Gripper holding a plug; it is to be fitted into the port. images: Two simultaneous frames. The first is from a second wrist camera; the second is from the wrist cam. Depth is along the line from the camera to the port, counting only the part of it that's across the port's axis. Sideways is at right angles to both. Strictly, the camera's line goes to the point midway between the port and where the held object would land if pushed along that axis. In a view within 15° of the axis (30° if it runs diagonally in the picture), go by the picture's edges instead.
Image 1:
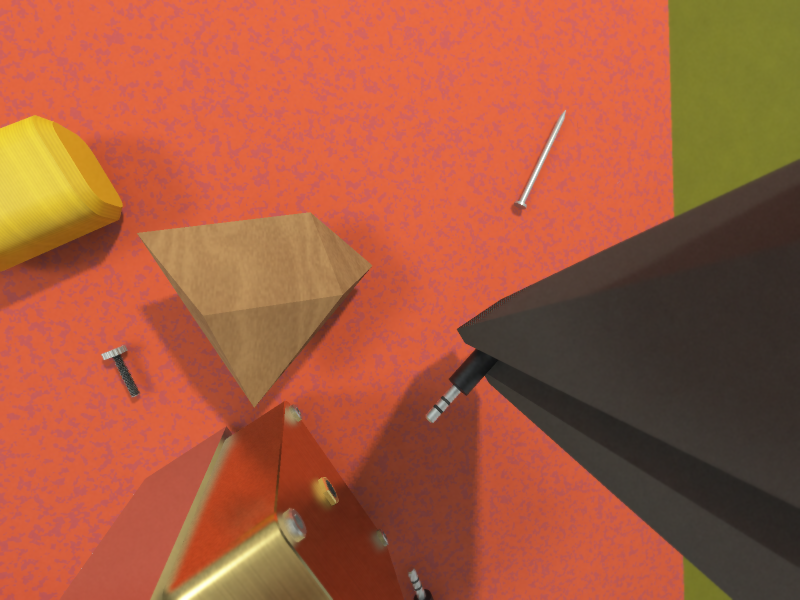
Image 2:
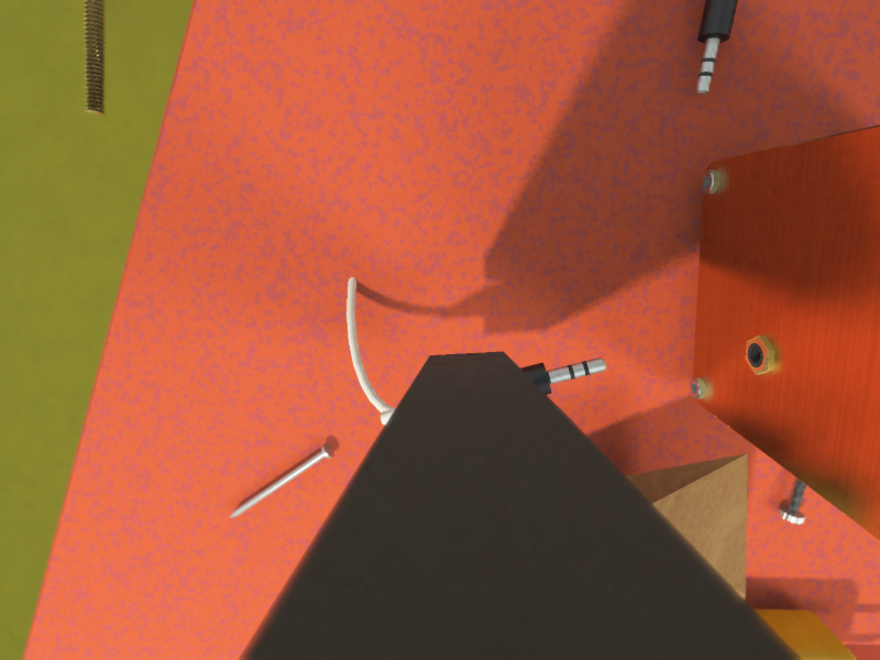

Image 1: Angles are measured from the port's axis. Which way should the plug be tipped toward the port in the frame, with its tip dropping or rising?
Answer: rising

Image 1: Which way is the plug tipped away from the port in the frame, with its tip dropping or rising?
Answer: dropping

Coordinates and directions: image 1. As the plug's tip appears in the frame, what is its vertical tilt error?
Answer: Tip tilted down
